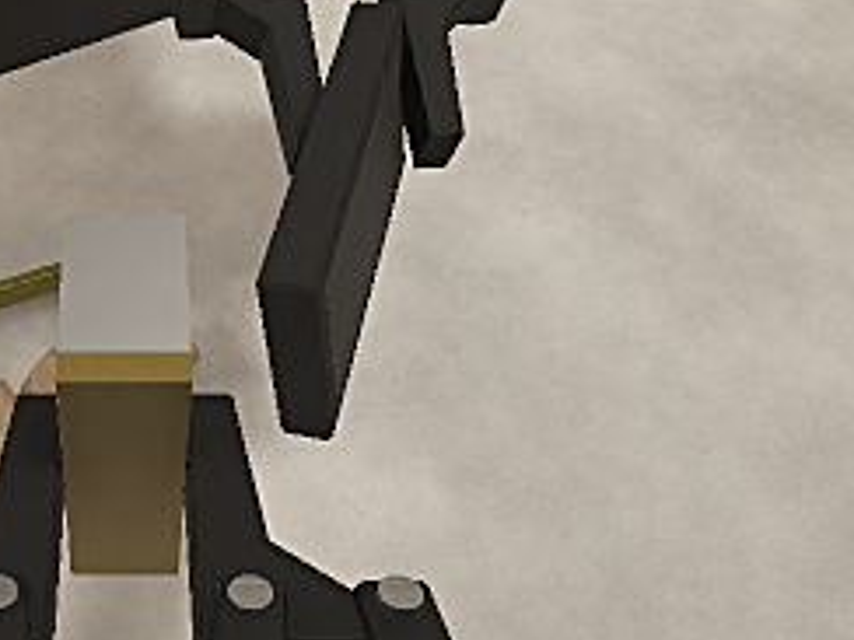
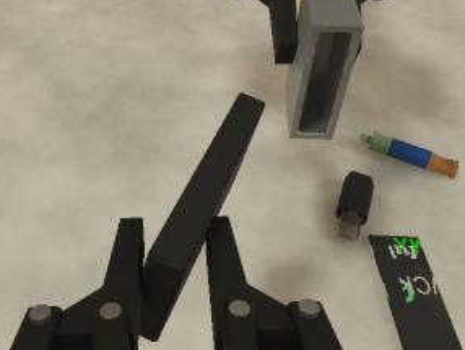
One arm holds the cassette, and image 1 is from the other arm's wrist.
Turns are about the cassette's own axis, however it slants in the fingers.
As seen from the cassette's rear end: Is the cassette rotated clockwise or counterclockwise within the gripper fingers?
clockwise
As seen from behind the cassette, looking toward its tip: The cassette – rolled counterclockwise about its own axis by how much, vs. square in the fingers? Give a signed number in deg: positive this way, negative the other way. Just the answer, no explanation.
-12
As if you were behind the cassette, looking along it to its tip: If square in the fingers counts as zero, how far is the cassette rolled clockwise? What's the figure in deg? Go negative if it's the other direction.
12
